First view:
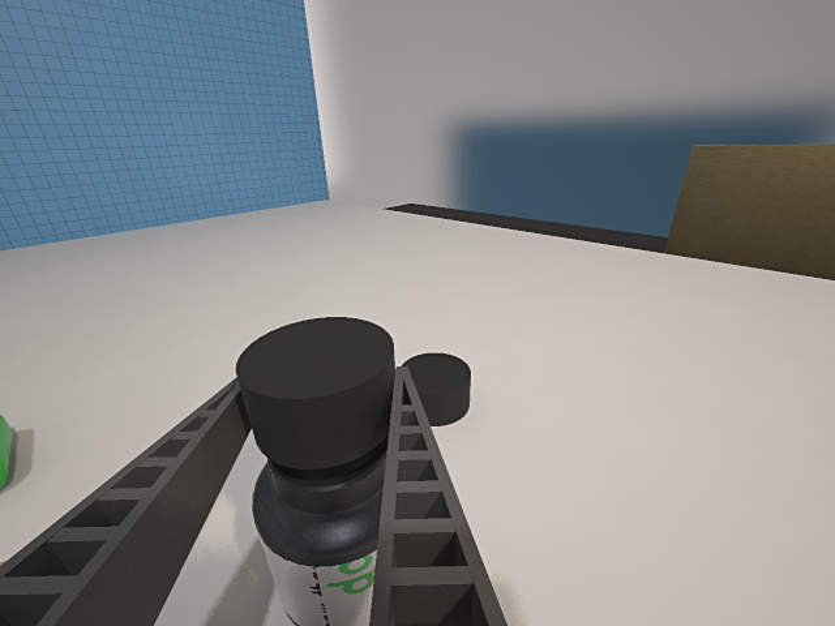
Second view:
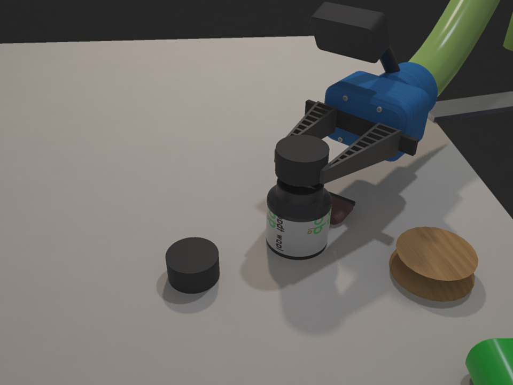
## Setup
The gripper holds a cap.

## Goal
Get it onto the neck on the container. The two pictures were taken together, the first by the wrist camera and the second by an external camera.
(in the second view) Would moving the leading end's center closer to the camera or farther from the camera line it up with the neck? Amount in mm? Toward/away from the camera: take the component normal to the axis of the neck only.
Closer, 0.1 mm
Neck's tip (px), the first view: (332, 436)
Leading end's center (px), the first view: (328, 413)
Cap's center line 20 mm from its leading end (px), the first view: (319, 357)
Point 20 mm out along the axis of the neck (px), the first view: (323, 384)
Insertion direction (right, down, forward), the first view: [0.03, 0.90, 0.44]
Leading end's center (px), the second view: (301, 171)
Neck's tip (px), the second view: (300, 181)
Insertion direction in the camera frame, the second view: [0.00, 0.81, 0.59]
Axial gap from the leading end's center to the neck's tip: 9.2 mm
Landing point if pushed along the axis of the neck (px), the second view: (300, 181)
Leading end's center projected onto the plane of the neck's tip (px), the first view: (332, 436)
